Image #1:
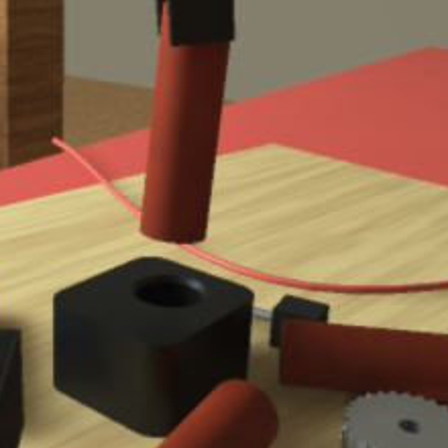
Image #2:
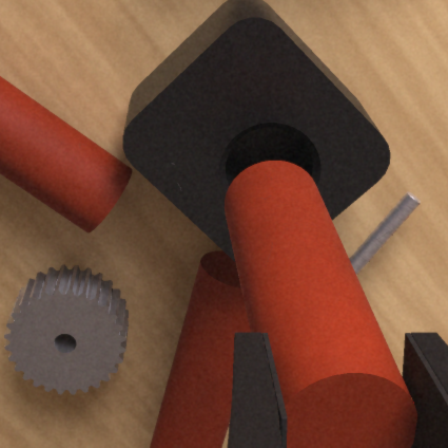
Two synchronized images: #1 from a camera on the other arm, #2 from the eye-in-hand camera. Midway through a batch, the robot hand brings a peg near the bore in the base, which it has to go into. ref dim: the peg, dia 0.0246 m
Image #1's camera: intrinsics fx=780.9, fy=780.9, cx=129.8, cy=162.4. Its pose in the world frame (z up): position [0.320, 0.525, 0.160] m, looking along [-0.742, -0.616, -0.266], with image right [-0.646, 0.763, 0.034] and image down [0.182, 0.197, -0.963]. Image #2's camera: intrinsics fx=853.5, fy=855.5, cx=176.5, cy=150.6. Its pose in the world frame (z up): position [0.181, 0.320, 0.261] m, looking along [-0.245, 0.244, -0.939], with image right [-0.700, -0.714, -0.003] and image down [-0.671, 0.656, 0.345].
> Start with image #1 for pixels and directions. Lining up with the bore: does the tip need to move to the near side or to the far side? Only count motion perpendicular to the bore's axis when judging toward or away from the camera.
Far side
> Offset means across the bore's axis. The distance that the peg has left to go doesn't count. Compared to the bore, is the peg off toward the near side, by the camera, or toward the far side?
Toward the near side, 2 mm.
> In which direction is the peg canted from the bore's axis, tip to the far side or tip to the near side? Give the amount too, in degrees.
Near side, 4°
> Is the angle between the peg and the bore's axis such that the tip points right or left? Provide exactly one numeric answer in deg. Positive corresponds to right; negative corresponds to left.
-3
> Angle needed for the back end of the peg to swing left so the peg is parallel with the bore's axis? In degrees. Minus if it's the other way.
+3
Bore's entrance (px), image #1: [169, 290]
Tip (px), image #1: [172, 233]
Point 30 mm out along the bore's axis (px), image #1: [173, 215]
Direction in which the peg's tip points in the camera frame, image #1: [-0.10, 0.97, 0.21]
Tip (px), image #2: [271, 203]
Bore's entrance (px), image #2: [269, 171]
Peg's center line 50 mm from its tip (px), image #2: [309, 317]
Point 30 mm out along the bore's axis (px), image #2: [281, 215]
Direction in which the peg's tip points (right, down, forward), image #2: [-0.05, -0.41, 0.91]
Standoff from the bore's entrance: 24 mm
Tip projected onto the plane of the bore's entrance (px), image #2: [263, 169]
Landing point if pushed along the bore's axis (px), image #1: [169, 292]
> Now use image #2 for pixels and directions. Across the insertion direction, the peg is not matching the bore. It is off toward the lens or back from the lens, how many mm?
Toward the lens, 1 mm.
